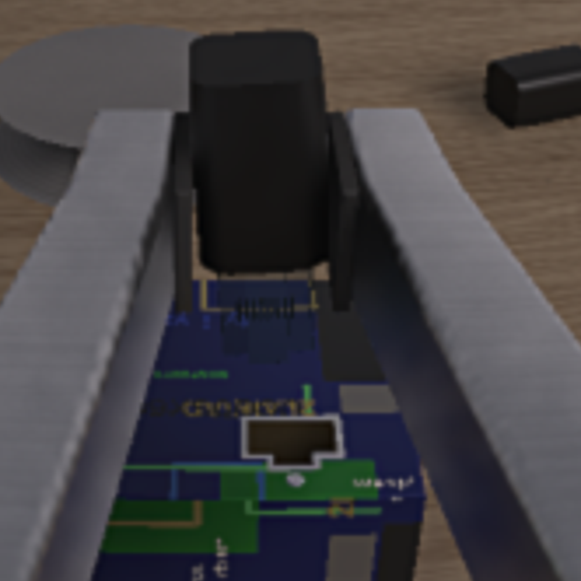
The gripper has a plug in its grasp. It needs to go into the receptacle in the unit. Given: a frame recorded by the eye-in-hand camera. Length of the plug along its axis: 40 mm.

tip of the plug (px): [267, 338]
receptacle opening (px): [291, 437]
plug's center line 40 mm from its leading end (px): [254, 59]
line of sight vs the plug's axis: 52°
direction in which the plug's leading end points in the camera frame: [0.06, 0.91, 0.41]
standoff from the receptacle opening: 1.43 cm
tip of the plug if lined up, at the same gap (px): [296, 354]
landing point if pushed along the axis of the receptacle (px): [264, 420]
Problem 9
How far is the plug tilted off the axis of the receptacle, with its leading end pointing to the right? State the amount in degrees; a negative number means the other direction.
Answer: 4
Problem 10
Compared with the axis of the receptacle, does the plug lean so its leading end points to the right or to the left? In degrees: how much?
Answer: right, 4°
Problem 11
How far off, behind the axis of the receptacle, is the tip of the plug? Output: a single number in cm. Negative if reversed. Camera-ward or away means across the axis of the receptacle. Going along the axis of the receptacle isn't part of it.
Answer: 0.31
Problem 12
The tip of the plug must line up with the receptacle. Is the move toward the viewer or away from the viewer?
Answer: toward
